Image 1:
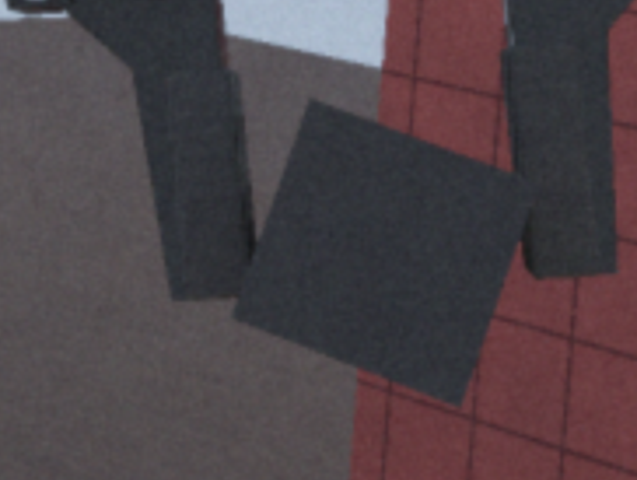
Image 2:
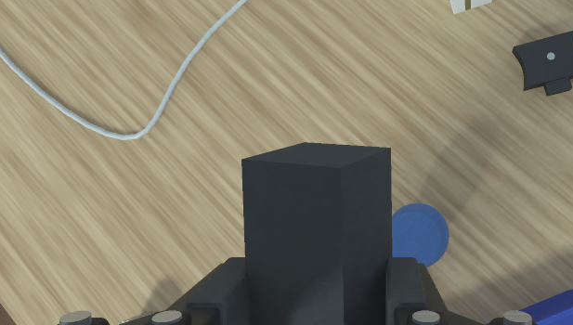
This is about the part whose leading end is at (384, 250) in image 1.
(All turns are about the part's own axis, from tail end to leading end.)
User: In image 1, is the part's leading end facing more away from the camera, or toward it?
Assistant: toward
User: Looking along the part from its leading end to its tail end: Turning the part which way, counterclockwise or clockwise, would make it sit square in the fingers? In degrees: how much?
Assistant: counterclockwise, 25°
